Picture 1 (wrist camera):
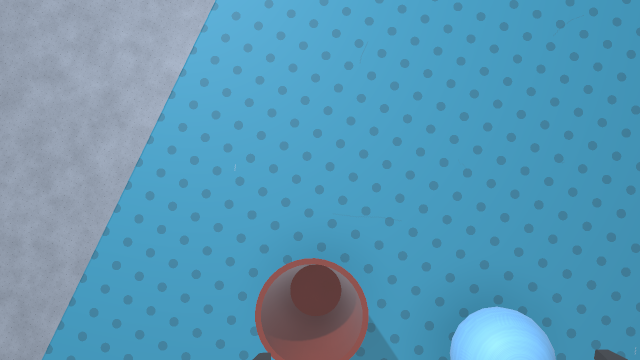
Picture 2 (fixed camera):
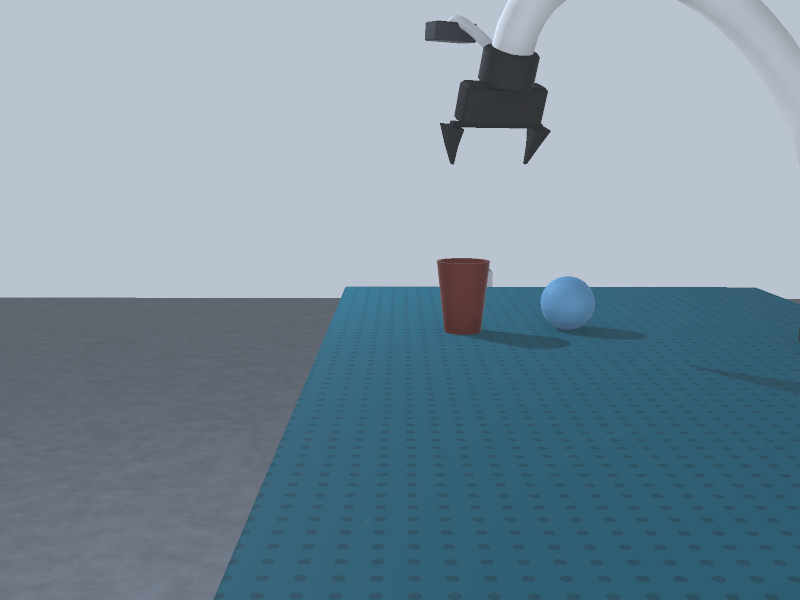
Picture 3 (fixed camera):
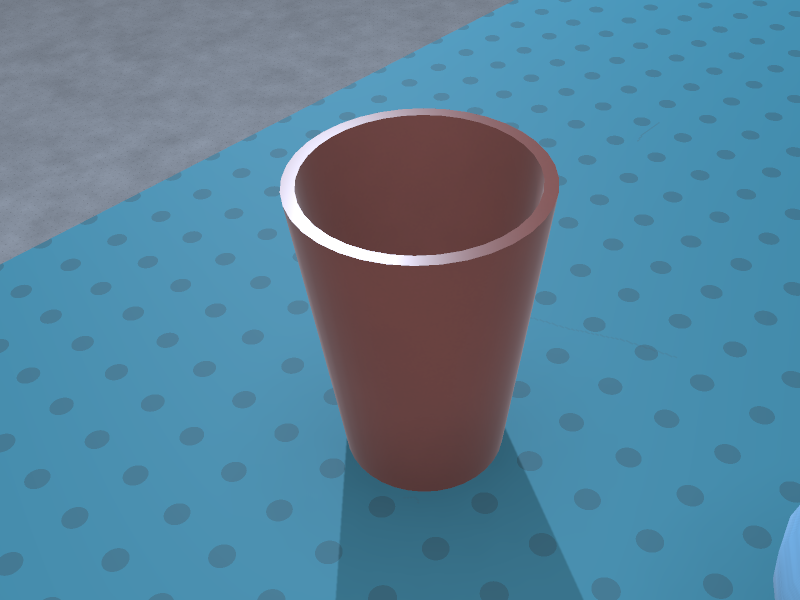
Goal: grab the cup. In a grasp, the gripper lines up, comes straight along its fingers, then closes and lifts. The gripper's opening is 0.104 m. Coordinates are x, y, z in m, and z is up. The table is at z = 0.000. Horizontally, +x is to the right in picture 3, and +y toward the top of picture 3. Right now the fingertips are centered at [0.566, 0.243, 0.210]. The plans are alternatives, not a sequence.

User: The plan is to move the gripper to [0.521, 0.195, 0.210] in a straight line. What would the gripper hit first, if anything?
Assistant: Nothing

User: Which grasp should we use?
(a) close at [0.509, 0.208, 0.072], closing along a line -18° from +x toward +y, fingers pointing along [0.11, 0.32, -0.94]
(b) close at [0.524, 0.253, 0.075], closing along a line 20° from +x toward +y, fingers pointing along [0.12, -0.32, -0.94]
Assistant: (b)

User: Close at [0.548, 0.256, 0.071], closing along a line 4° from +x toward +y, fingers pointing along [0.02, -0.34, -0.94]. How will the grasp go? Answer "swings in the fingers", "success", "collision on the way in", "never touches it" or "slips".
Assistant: collision on the way in

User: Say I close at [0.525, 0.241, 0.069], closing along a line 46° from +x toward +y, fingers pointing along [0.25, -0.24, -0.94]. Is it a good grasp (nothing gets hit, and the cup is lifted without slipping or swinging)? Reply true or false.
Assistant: true

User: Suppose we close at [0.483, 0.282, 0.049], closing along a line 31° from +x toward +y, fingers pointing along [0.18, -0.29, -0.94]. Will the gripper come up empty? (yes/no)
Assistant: yes

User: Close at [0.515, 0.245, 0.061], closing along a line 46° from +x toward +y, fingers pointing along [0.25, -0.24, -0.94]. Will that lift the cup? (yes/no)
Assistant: yes

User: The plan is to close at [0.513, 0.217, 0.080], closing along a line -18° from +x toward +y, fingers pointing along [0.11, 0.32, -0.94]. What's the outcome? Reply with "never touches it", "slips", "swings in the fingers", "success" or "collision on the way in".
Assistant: slips

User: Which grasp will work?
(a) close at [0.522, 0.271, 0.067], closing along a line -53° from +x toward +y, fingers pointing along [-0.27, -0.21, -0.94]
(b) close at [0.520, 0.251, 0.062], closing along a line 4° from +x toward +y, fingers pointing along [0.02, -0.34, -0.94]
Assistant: (b)

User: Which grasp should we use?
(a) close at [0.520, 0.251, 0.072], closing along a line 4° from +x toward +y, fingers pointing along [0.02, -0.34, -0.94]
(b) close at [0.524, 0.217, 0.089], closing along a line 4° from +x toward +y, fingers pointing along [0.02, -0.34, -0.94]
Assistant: (a)

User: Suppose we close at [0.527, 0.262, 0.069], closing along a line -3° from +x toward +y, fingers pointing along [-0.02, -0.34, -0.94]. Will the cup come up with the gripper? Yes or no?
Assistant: No

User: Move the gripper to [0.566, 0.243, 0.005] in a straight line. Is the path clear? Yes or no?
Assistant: No

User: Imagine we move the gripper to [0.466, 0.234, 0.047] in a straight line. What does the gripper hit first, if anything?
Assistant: The cup
